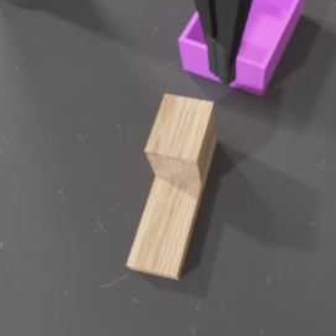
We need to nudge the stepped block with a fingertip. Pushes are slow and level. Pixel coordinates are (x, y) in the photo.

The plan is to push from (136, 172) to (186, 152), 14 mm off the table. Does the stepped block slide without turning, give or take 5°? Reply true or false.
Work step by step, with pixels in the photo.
In the photo, it goes mostly right.
The center of mass is at (180, 166). Projected to the push's height, it's at (181, 171).
The push's line passes above the center of mass.
Pushing right, above the center of mass, turns it clockwise.
Answer: false
